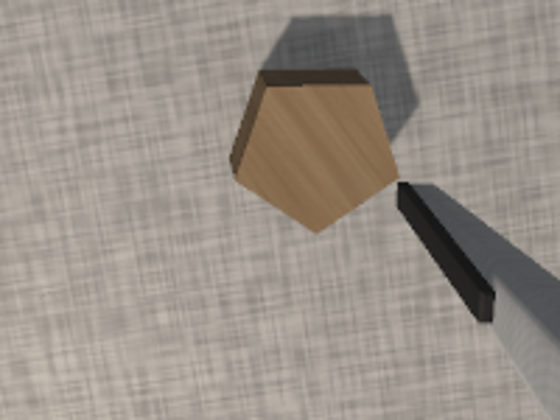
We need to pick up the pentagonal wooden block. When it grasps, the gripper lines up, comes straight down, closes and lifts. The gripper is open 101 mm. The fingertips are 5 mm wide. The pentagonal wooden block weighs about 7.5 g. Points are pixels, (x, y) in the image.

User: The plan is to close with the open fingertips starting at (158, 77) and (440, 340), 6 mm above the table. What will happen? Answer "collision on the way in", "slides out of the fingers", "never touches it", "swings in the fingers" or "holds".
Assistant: slides out of the fingers
